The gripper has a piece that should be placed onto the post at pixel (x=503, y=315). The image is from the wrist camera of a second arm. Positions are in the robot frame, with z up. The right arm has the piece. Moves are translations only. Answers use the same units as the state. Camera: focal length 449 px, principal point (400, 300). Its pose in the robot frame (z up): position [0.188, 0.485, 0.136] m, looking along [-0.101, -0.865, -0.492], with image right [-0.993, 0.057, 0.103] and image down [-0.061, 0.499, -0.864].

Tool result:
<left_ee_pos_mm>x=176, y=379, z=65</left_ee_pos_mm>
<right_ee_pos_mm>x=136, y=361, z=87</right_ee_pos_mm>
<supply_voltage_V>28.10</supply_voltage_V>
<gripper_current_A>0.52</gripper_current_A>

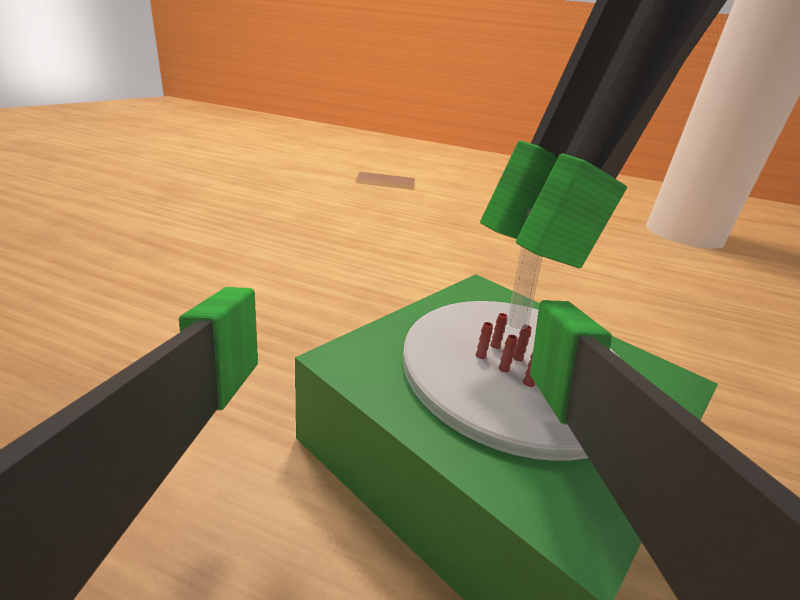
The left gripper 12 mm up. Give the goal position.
x=176, y=379, z=77

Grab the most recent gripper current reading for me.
0.52 A

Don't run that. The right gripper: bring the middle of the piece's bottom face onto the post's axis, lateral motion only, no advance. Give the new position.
x=138, y=353, z=87
